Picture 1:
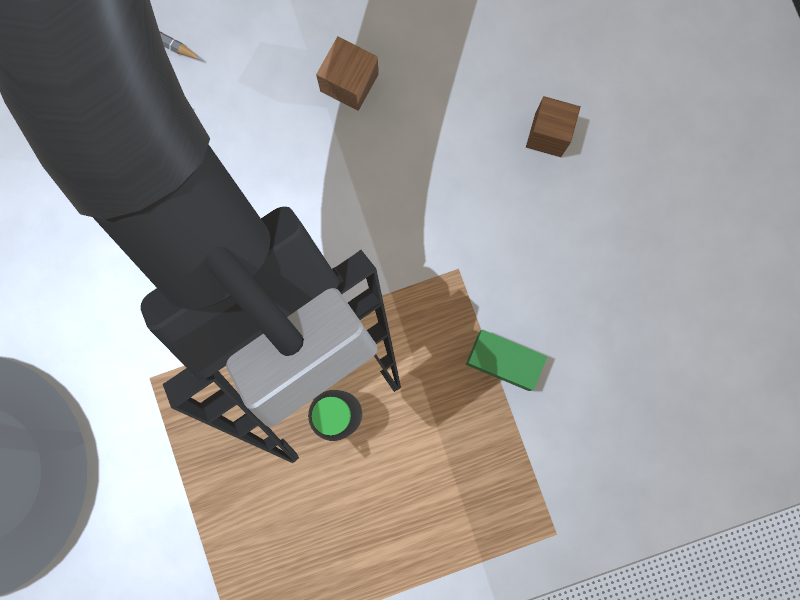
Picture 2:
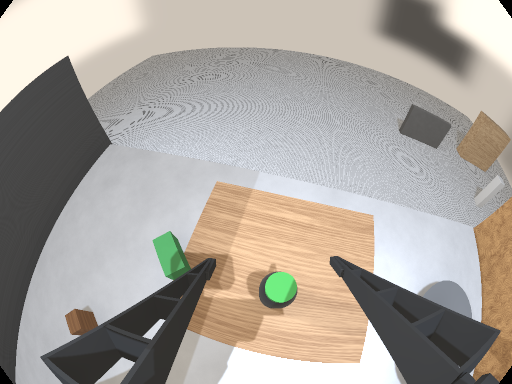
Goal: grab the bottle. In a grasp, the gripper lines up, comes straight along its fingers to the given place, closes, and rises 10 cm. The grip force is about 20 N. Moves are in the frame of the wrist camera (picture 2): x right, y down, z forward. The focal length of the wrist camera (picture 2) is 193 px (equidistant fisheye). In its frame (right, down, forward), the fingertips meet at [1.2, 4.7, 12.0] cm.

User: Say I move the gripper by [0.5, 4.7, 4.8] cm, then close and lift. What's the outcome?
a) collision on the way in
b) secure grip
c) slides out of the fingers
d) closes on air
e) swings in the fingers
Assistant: b

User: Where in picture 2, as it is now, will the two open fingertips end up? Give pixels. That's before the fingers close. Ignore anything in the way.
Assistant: [233, 288] and [312, 287]

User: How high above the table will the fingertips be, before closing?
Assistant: 6.7 cm
